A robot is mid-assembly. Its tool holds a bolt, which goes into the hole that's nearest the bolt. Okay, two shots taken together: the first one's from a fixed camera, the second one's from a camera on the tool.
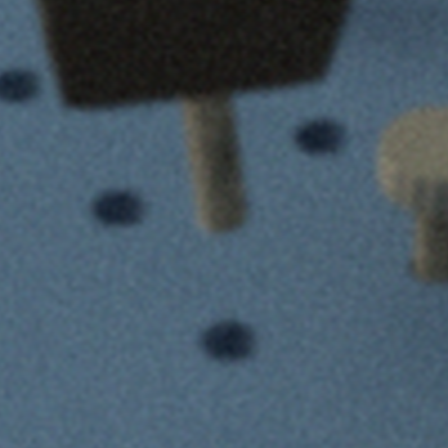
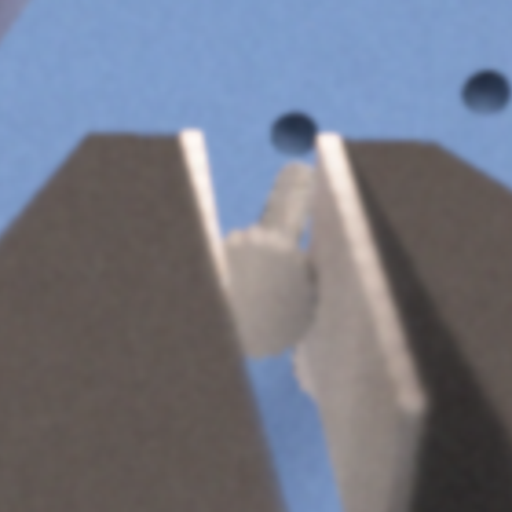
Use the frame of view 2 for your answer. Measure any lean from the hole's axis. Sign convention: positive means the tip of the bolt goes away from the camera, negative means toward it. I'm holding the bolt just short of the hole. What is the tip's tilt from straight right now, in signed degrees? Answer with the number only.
8

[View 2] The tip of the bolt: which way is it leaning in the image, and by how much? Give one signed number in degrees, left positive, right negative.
-8°

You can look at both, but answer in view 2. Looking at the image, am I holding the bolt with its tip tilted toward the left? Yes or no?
No
